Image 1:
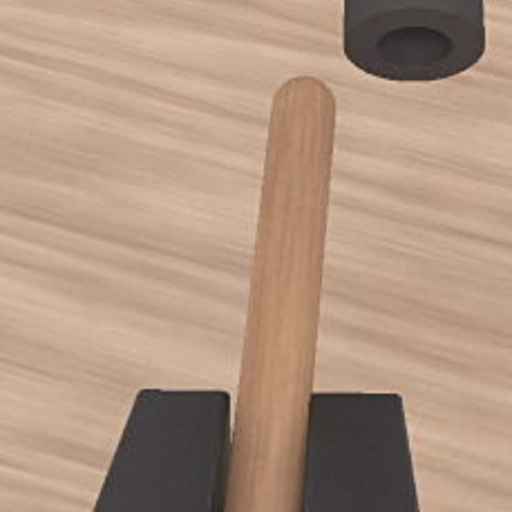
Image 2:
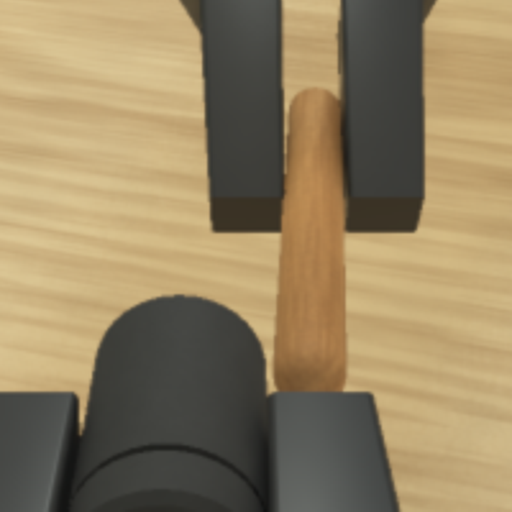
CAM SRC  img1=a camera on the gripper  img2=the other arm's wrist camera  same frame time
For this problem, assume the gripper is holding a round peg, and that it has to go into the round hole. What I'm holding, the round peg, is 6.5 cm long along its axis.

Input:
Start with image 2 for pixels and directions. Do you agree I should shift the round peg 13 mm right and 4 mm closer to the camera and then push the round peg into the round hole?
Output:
Not yet. That move goes the wrong way. Swing the round peg's tail end 2.9° left, pivoting on its leading end. Move the round peg 13 mm left and 4 mm closer to the camera. Then slide it straight in.
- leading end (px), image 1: [306, 80]
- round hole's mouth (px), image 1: [414, 46]
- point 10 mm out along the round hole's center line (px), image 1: [415, 121]
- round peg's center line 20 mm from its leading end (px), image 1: [291, 235]
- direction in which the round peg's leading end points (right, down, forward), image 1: [0.06, -0.83, 0.56]
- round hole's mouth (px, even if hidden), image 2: [180, 369]
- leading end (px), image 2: [309, 394]
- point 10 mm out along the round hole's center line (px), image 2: [185, 311]
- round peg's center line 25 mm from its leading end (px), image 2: [312, 261]
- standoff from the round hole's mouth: 2 mm
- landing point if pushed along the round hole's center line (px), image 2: [309, 409]
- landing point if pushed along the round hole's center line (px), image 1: [307, 64]
